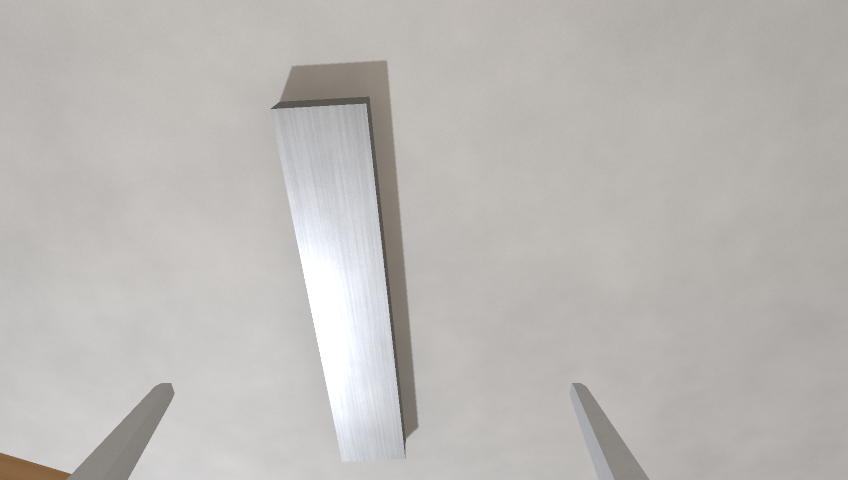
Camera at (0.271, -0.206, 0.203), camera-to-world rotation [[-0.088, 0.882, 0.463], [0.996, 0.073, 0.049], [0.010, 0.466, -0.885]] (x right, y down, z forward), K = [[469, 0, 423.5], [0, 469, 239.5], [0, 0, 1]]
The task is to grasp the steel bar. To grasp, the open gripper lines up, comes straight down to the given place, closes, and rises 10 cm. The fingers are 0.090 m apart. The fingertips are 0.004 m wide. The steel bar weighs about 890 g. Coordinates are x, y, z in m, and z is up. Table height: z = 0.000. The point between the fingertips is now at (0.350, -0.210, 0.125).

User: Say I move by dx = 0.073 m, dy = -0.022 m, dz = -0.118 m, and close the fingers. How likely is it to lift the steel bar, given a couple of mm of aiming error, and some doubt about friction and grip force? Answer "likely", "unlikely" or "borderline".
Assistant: likely

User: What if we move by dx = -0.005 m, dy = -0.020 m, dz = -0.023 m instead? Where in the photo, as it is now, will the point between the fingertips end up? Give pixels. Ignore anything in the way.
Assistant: (303, 304)

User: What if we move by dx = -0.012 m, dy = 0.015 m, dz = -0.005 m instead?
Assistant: (445, 335)

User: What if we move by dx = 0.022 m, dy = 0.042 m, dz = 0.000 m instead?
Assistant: (534, 461)

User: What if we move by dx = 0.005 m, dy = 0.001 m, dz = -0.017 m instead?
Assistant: (381, 355)

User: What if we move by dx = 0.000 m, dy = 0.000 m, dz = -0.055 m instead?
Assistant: (387, 263)

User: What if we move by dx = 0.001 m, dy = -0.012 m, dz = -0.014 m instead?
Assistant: (332, 345)

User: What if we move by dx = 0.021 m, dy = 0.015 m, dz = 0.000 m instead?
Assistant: (428, 454)
